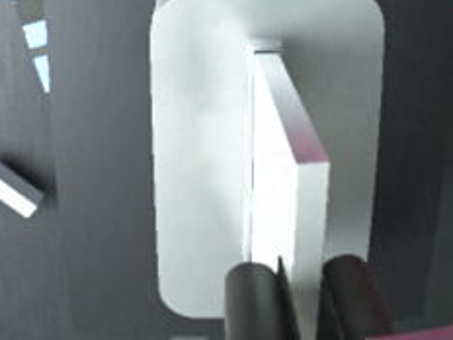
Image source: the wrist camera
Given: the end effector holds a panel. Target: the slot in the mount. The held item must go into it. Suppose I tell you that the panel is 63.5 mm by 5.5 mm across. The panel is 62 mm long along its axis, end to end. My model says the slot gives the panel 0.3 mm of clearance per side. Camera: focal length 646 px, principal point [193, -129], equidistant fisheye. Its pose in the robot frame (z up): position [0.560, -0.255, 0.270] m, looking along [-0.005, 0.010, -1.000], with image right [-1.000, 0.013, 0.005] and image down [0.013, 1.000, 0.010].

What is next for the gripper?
It's lined up and straight, so guide it straight in.

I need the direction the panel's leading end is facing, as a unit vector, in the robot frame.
[0.00, 0.00, -1.00]

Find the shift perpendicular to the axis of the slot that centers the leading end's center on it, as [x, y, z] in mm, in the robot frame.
[-0.1, 0.0, 0.0]

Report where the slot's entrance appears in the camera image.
[263, 166]

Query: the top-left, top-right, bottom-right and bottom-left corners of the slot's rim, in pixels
[253, 51], [278, 50], [272, 263], [250, 264]

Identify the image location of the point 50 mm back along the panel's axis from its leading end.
[293, 281]

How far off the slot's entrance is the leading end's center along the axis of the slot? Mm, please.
2 mm

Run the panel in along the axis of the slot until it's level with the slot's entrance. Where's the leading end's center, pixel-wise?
[263, 166]

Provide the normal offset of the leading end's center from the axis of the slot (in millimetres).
0 mm
